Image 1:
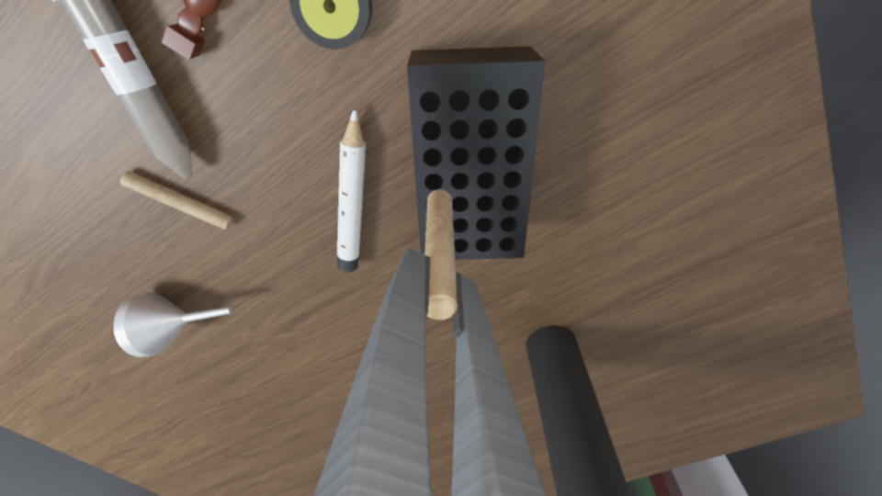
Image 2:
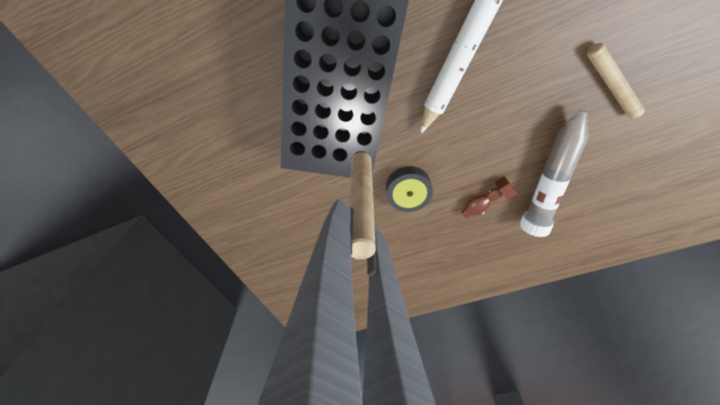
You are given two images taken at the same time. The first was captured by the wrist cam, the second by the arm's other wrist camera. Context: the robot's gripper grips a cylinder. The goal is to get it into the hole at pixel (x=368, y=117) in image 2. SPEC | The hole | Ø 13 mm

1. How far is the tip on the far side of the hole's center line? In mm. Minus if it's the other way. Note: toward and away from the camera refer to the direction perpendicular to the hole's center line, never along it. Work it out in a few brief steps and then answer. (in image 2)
Image 2: tip at (361, 160), hole at (368, 117)
Image 1: tip at (439, 199), hole at (432, 157)
Let g be the gap along the axis, d the offset away from image 2's camera, and s the offset to the right in image 2
s ≈ -5.6 mm
In image 2 it looks 26.2 mm out along the axis: 0.36 g + 0.93 d + 0.03 s = 26.2
In image 1 it looks 21.5 mm out along the axis: 0.39 g - 0.89 d + 0.25 s = 21.5
Solving: g = 65.5 mm, d = 3.0 mm
Answer: 3.0
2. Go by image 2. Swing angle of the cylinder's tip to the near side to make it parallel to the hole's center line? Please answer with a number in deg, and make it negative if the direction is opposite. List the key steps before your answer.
If it were straight, the cylinder would be seen about 28° from end-on
It's seen about 29° from end-on
Its back end leans 29 - 28 = 1° to the far side, so its tip points to the near side
Answer: -1
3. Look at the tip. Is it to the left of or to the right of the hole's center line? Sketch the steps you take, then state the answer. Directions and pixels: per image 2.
Tip at (361, 160), hole at (368, 117)
Gap along the axis ≈ 65.1 mm
Pushed straight in, it lands at (361, 121)
Its miss has a component of 7.0 px left
Scale that way ≈ 1.25 px/mm
Offset = 7.0 / 1.25 = 5.6 mm
Answer: left
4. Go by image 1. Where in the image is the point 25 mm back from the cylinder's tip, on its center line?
(439, 224)
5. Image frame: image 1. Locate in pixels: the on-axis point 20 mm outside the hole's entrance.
(432, 170)
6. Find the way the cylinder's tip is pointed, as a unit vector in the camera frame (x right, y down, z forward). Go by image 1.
[0.00, -0.58, 0.82]
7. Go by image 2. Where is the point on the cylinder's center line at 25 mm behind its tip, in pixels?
(361, 181)
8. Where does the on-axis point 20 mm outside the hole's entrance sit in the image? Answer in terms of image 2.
(368, 127)
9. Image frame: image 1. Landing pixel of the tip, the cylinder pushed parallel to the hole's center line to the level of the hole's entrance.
(439, 151)
